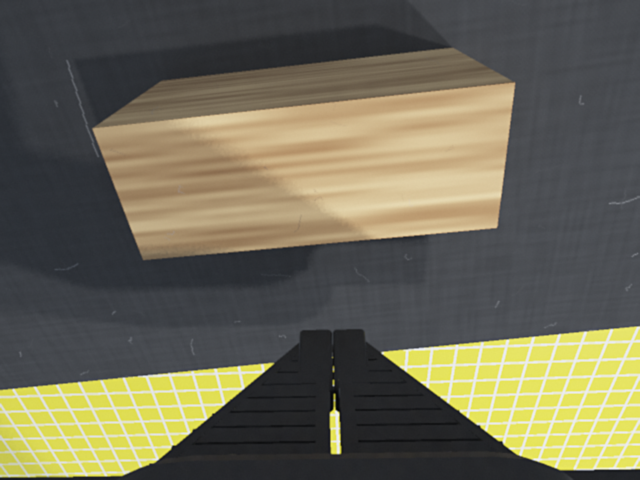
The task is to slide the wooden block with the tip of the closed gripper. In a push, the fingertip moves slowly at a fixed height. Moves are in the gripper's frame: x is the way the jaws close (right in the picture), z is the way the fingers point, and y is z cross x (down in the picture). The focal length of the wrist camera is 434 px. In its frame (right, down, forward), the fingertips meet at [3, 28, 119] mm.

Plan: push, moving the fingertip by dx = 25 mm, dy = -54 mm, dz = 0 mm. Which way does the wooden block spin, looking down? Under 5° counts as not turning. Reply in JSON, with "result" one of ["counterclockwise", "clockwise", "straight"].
{"result": "counterclockwise"}

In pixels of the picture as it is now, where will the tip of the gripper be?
[448, 150]

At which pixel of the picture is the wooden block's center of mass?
[309, 145]

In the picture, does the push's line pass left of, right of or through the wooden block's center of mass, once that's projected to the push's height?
Right of it

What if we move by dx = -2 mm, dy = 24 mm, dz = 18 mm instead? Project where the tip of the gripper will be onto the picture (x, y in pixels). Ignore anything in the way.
[326, 354]

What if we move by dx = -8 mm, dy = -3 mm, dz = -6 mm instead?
[300, 348]

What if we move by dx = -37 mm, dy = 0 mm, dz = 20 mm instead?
[213, 296]
